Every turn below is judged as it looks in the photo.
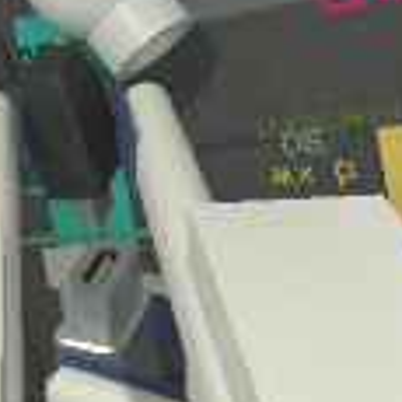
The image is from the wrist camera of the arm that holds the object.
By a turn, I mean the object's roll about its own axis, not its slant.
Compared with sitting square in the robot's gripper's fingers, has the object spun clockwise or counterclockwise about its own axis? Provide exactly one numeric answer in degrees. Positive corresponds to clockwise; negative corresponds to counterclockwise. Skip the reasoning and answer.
24.4
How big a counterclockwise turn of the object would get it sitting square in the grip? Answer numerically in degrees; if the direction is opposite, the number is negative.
24.4
